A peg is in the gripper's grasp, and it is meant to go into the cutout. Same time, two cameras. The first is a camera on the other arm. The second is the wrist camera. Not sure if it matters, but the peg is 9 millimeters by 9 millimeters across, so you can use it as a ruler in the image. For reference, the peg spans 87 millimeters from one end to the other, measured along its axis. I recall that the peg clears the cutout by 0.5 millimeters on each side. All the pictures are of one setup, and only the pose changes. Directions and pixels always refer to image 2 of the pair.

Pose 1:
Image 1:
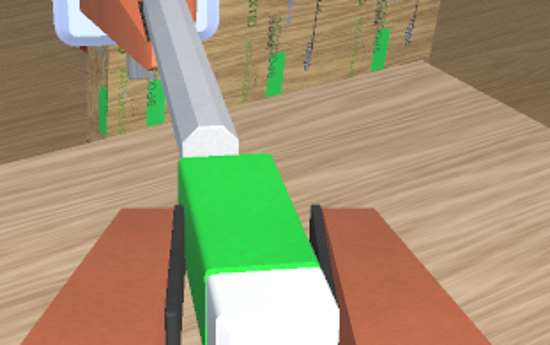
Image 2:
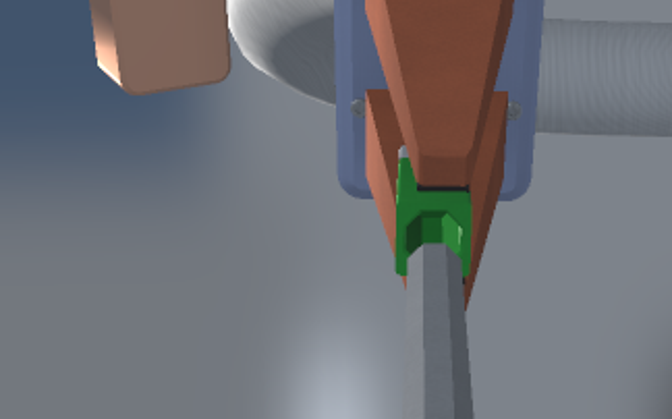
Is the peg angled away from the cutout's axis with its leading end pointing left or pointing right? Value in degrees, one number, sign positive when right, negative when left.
0
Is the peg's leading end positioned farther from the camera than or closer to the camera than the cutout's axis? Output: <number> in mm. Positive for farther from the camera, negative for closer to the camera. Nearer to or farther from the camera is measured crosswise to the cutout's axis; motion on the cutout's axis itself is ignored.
0.0
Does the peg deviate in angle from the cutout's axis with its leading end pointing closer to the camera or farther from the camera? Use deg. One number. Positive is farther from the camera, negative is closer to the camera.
0
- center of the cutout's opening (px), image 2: (433, 239)
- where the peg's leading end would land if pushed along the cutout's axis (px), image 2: (433, 239)
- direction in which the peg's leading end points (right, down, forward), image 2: [0.00, -0.49, 0.87]

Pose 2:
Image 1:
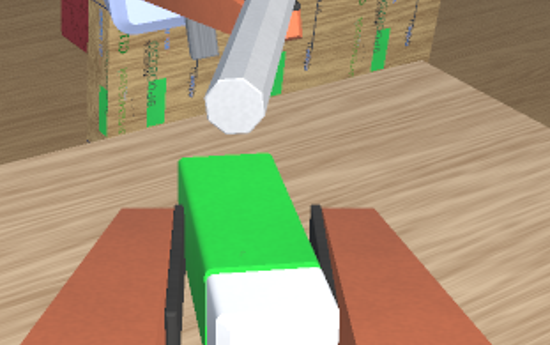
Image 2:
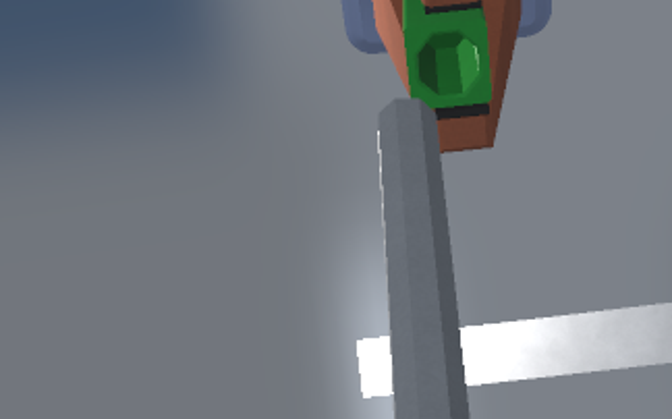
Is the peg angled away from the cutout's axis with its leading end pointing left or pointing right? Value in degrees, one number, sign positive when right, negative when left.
-2
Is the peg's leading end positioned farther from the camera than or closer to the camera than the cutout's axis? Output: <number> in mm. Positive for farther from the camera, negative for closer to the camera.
4.1
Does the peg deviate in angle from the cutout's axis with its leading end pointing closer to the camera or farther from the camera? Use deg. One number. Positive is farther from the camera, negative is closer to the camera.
-15
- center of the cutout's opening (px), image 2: (448, 65)
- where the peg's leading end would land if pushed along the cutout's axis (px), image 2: (406, 92)
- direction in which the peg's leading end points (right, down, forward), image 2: [-0.05, -0.75, 0.66]

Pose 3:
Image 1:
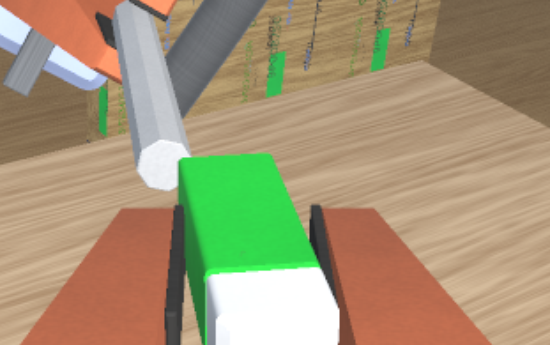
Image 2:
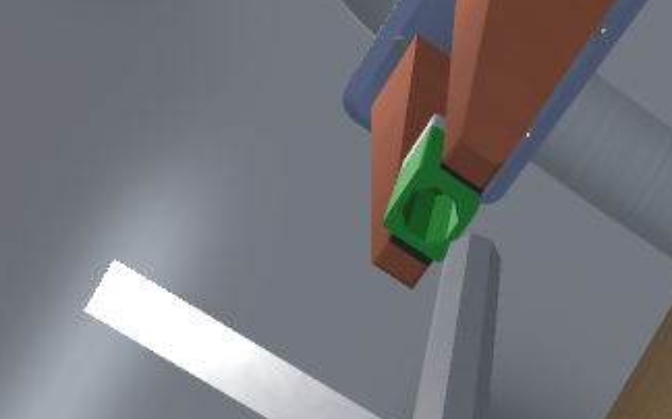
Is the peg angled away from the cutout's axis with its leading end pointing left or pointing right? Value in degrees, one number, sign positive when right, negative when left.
0
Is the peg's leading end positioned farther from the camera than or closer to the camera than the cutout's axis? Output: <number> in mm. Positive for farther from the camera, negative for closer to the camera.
-3.1
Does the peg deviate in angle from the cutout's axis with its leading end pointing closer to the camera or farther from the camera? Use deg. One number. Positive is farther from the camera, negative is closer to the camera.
0
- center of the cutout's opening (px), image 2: (429, 216)
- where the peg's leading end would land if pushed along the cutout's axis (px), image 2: (479, 209)
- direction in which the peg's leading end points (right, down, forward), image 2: [0.08, -0.51, 0.86]
